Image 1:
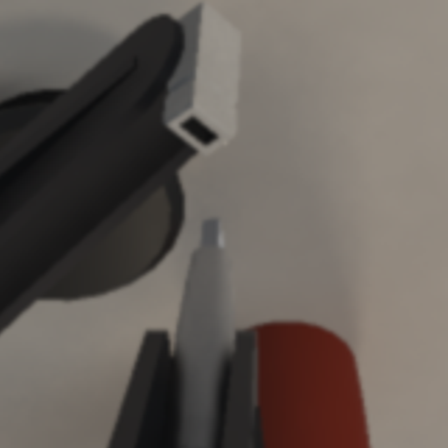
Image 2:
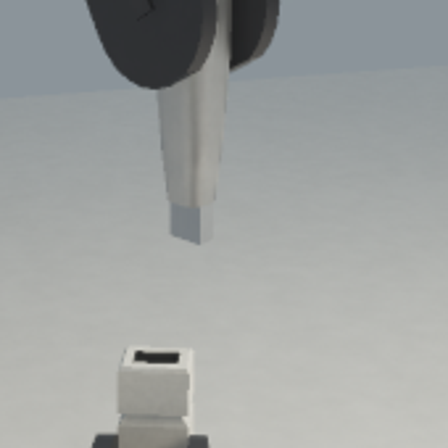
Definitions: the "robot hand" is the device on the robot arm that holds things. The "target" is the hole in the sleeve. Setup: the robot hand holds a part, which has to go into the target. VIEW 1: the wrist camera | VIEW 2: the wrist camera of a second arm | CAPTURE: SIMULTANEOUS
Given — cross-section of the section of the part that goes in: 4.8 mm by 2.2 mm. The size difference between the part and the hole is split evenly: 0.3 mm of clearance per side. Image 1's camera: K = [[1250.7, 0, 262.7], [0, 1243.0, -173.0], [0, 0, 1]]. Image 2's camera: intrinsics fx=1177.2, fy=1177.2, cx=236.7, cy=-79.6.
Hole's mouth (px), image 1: (199, 131)
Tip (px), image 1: (213, 231)
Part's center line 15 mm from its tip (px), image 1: (206, 330)
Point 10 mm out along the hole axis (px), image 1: (194, 185)
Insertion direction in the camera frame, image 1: [0.02, -0.50, 0.87]
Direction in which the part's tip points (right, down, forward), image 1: [0.02, -0.50, 0.87]
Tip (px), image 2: (191, 237)
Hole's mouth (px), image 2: (156, 357)
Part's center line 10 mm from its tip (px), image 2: (191, 154)
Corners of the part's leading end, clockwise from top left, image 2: (169, 235), (182, 229), (212, 240), (199, 245)
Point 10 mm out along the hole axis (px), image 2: (156, 276)
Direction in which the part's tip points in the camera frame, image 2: [-0.01, 0.99, 0.12]
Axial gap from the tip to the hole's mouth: 15 mm
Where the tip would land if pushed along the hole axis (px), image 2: (190, 359)
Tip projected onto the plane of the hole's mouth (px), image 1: (219, 147)
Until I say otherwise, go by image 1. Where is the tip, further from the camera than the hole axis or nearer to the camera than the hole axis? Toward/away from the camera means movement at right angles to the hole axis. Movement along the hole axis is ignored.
Further
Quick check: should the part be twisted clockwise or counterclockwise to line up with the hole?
counterclockwise
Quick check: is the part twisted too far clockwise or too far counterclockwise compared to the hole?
clockwise
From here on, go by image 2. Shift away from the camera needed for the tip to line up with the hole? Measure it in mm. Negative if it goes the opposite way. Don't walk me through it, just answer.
1
